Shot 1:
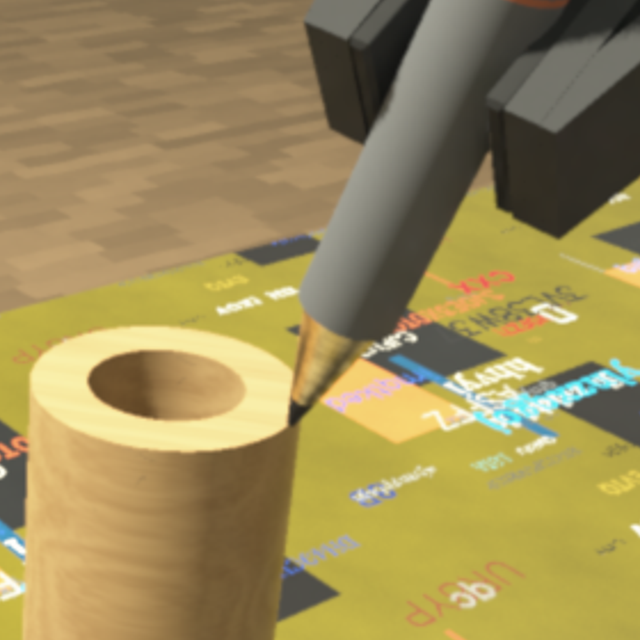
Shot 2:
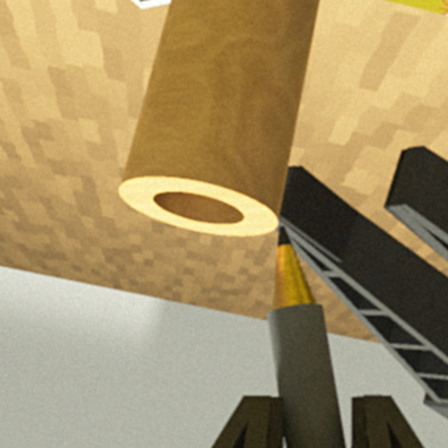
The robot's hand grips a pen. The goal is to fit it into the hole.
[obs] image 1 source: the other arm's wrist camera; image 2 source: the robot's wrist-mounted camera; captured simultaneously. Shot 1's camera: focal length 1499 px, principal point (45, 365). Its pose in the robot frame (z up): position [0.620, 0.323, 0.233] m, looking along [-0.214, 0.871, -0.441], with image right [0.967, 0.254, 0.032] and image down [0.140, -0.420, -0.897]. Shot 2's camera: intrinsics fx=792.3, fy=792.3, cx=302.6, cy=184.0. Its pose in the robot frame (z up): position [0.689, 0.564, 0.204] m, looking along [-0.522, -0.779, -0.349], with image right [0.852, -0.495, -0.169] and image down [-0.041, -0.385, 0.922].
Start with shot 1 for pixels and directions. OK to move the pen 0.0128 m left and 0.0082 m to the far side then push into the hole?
No. Swing the pen's back end 15 deg left and 12 deg to the far side, pivoting on its leading end. Then make that move, and slide it straight in.
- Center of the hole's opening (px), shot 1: (166, 383)
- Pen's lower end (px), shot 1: (290, 423)
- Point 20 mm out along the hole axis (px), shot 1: (180, 203)
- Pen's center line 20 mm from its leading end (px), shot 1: (368, 264)
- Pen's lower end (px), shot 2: (281, 226)
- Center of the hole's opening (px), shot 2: (198, 208)
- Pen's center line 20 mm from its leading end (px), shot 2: (299, 340)
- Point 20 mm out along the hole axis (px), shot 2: (173, 319)
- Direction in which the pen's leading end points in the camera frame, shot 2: [-0.16, -0.93, 0.34]
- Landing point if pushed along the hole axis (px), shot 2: (282, 220)
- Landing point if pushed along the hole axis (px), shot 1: (289, 433)
